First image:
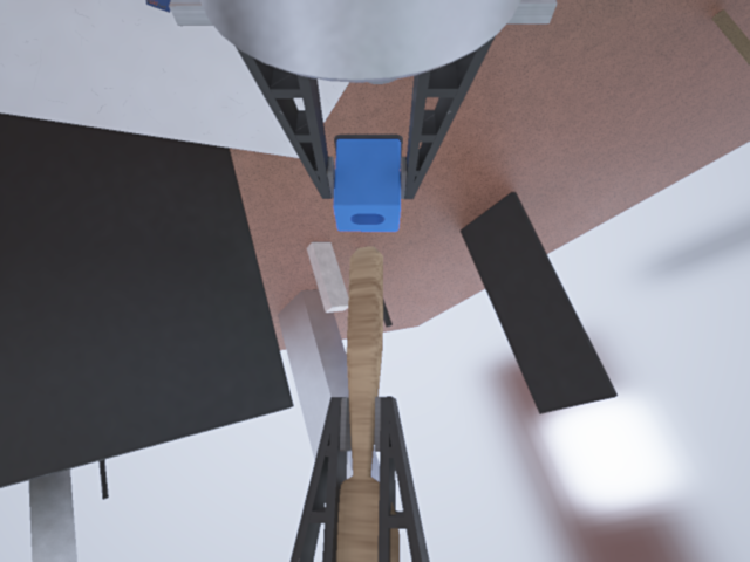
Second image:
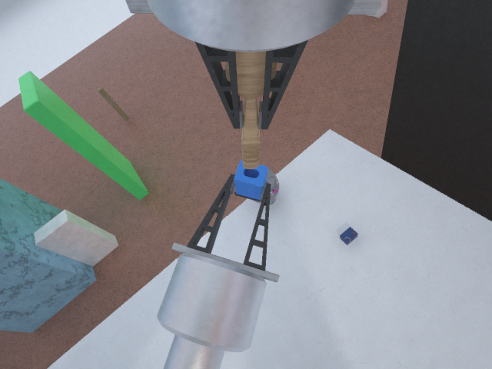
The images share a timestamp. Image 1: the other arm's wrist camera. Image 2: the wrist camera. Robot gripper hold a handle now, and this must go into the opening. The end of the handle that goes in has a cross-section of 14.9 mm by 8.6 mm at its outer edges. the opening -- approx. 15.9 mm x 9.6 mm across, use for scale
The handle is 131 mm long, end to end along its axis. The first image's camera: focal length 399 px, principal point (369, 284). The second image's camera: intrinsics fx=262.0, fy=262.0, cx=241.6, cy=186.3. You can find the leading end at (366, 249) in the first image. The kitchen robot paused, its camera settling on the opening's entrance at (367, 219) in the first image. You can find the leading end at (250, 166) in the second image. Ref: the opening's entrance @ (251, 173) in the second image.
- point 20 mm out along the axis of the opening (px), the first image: (366, 258)
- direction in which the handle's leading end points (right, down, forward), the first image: [0.02, -0.93, 0.37]
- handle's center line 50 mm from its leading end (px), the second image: (250, 135)
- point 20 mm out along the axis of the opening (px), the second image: (251, 163)
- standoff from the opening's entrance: 16.4 mm
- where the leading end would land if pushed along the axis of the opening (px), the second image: (250, 174)
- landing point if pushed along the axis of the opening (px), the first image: (367, 217)
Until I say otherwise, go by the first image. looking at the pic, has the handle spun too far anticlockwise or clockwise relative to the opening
anticlockwise
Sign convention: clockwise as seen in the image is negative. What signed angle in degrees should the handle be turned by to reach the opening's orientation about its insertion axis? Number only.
-19.1
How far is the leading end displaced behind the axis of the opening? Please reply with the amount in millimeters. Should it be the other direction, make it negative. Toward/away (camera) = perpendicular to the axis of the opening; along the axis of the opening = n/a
-1.7
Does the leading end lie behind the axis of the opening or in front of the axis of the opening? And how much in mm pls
in front, 1.7 mm
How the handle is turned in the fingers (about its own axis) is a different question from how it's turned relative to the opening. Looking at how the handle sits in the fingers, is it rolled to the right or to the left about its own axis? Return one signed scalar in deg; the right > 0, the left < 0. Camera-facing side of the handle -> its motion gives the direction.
-5.5
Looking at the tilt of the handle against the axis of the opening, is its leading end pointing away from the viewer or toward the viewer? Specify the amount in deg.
0.0 deg
